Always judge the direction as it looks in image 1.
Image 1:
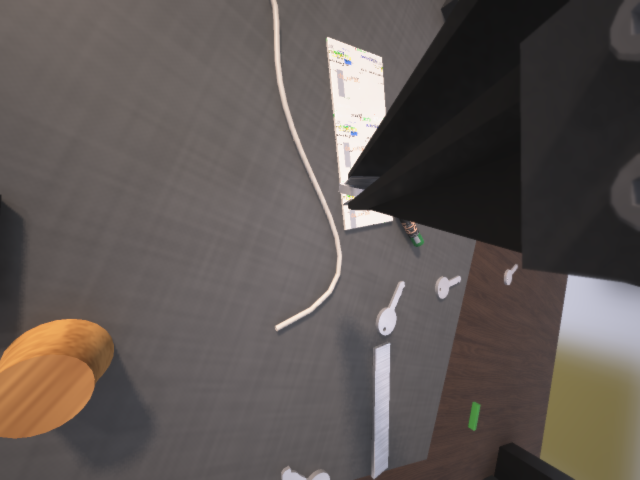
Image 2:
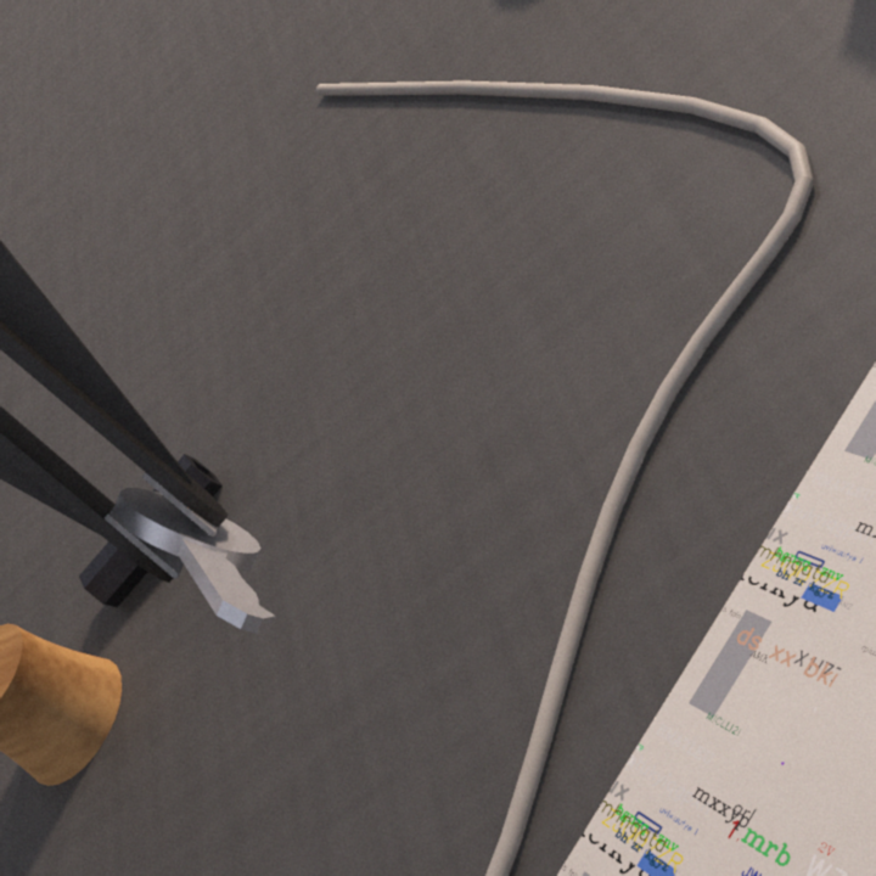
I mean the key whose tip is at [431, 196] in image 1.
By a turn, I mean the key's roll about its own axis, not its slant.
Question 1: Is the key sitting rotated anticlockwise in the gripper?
no

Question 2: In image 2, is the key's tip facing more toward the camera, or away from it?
toward
